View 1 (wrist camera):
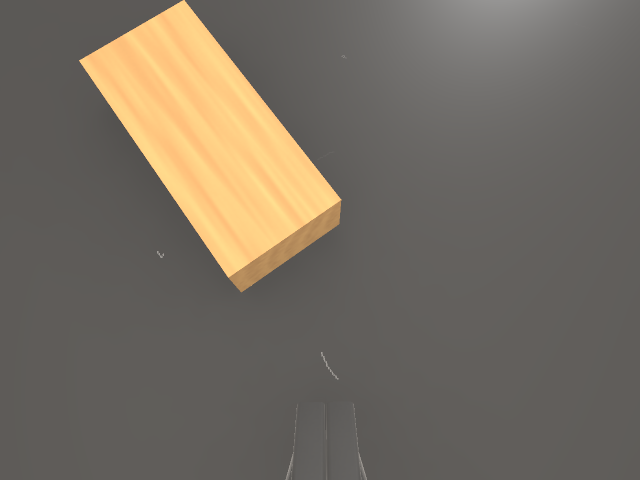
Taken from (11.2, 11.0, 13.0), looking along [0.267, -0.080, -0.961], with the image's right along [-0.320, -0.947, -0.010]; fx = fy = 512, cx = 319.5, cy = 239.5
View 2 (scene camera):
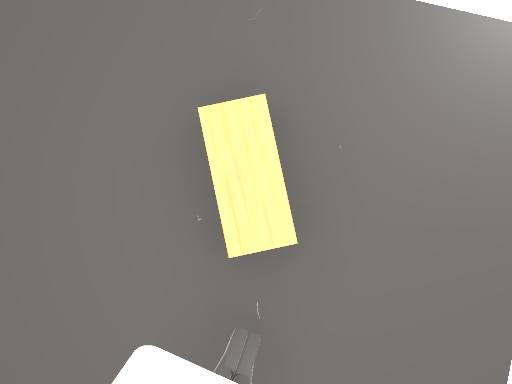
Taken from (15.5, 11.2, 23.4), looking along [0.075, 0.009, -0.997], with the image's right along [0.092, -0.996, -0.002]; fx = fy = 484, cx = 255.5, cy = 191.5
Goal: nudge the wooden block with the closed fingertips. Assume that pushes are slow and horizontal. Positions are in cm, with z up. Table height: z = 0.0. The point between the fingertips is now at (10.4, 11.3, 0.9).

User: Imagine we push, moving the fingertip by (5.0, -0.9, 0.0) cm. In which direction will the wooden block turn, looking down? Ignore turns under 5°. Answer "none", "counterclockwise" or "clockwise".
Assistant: counterclockwise
